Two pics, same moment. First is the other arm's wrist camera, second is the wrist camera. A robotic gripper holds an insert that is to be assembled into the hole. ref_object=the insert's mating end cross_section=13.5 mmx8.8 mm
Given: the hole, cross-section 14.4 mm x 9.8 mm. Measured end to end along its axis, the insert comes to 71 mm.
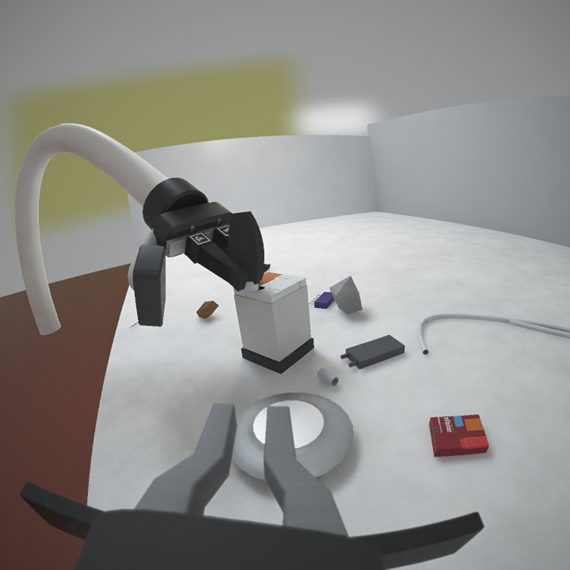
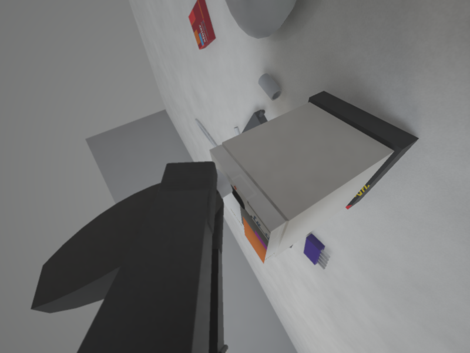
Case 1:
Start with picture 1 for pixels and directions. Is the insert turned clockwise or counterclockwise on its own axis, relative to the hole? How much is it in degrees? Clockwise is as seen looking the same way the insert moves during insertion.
counterclockwise, 12°

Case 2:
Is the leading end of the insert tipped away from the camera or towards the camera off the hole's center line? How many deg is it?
towards, 4°

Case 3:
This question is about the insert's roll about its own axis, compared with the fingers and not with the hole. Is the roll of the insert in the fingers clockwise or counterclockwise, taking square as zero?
counterclockwise

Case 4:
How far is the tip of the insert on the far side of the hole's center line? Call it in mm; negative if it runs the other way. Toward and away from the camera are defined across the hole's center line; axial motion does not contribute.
-11

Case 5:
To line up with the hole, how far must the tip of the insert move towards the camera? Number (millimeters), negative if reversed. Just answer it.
-11
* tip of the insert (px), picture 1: (251, 289)
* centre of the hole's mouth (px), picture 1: (258, 287)
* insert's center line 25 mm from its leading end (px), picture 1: (248, 263)
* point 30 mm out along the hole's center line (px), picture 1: (254, 257)
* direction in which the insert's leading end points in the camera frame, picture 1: [0.10, 0.96, 0.27]
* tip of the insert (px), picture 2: (224, 179)
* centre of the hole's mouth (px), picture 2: (236, 196)
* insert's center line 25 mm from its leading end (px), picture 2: (171, 211)
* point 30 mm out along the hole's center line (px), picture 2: (178, 229)
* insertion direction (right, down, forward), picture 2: [0.85, -0.45, 0.26]
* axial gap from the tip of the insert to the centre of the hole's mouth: 3 mm
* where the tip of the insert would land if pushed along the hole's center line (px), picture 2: (230, 176)
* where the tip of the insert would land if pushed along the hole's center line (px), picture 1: (252, 292)

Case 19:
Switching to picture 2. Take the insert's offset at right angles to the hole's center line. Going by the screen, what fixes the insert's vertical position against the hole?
Bring it lower

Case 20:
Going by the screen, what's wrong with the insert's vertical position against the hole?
It's high
